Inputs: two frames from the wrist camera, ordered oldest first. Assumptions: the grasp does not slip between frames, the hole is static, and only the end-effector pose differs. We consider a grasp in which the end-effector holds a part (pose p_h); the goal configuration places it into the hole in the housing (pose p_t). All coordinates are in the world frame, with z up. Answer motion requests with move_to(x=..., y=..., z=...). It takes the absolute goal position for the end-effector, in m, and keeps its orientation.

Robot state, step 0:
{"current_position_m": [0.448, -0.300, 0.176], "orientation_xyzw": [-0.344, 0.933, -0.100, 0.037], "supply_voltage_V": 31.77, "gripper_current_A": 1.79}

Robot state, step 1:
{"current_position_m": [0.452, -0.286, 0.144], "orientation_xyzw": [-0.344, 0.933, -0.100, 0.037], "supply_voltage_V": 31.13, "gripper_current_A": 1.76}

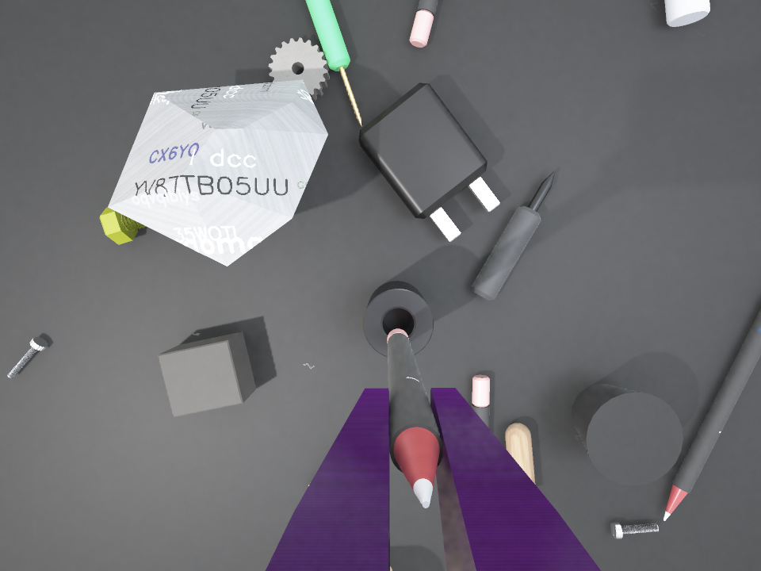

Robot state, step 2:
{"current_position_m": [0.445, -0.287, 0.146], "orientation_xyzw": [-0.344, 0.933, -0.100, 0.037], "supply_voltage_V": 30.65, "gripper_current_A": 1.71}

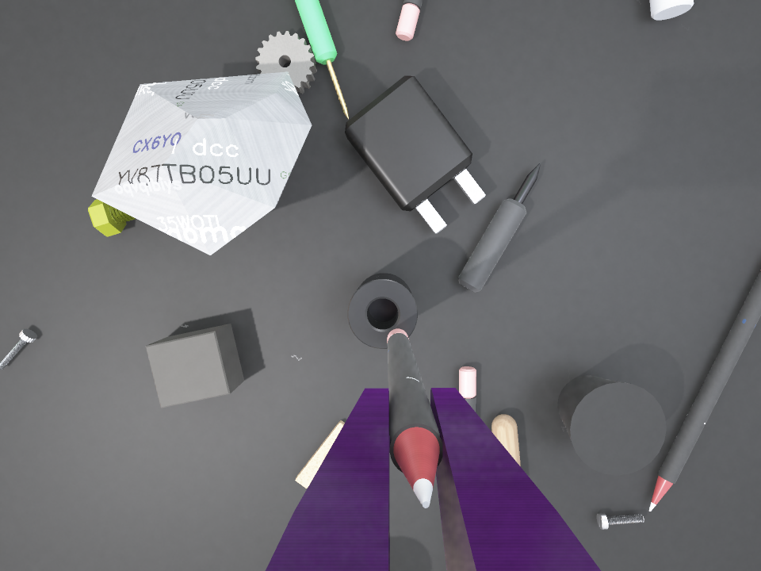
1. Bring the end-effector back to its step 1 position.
move_to(x=0.452, y=-0.286, z=0.144)
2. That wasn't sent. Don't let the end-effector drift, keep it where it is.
move_to(x=0.445, y=-0.287, z=0.146)
